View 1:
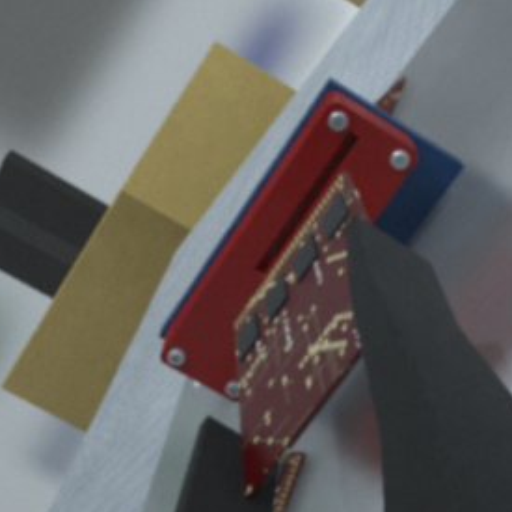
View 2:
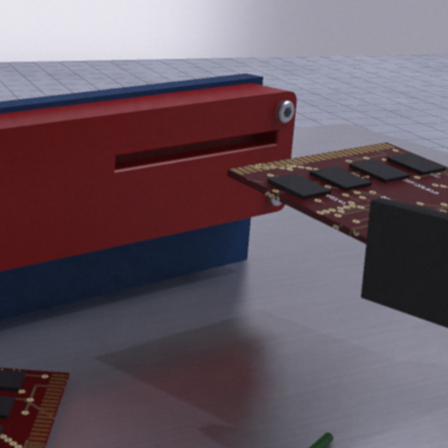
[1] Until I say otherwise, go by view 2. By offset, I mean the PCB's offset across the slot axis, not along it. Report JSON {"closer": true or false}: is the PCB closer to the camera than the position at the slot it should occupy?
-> {"closer": true}
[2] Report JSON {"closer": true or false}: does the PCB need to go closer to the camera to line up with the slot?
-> {"closer": false}
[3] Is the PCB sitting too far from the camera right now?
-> No
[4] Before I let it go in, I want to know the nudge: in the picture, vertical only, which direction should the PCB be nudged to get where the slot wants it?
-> Down
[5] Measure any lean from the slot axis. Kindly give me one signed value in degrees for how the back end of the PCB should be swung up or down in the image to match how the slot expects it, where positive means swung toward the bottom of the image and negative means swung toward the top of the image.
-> -8°
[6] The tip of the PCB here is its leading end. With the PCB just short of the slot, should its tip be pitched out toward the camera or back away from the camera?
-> Back away from the camera
